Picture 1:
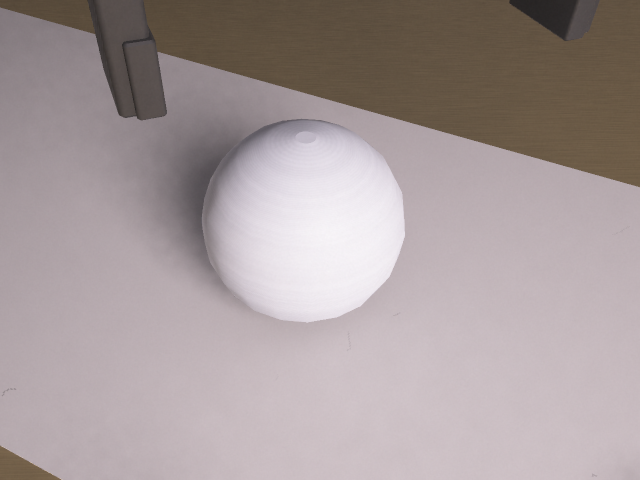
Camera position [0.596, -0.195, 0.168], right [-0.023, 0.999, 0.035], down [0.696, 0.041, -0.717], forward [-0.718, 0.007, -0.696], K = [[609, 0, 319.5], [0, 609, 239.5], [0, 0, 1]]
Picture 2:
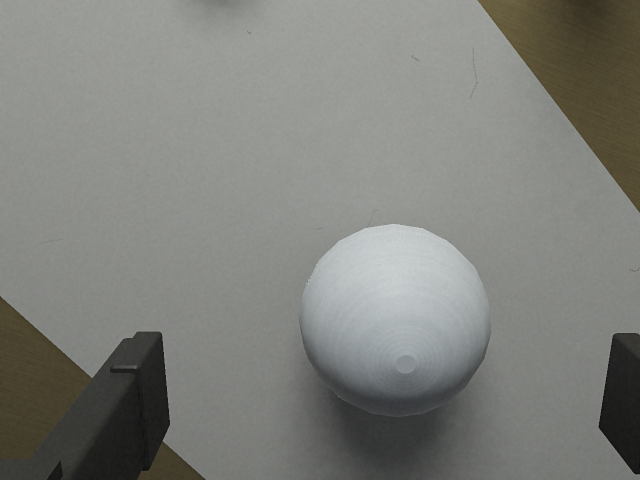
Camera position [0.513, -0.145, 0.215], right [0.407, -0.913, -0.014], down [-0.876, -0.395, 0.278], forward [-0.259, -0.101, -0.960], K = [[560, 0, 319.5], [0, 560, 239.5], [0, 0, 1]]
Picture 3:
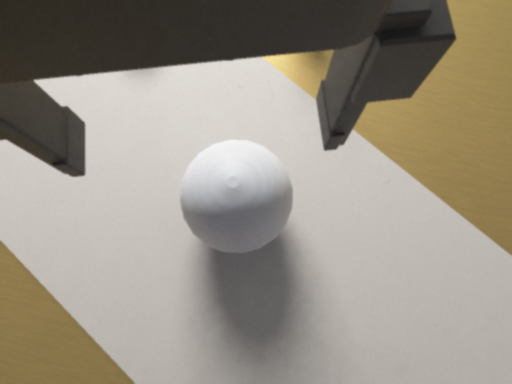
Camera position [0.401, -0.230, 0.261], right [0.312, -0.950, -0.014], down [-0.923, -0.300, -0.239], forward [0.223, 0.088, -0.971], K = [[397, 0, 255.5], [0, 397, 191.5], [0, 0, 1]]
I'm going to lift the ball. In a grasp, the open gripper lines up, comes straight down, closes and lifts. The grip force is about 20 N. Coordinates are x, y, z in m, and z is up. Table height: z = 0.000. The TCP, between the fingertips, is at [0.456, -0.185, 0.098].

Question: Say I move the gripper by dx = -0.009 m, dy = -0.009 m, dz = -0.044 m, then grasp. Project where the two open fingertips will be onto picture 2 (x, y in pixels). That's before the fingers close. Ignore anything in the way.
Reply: [220, 341] and [547, 342]

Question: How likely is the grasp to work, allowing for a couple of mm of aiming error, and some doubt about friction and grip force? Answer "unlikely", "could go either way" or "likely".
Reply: unlikely

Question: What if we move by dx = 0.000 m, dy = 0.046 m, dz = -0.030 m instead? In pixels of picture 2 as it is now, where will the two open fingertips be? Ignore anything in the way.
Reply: [43, 264] and [411, 264]

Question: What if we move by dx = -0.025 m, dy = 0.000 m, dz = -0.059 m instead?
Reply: [189, 349] and [485, 351]

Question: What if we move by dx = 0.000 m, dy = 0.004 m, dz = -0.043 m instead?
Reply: [192, 302] and [526, 303]

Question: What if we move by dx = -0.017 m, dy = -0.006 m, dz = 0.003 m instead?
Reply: [162, 451] and [593, 453]

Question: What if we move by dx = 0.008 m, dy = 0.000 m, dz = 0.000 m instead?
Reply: [178, 351] and [623, 353]

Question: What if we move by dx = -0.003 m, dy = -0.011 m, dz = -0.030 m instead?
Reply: [226, 347] and [582, 349]
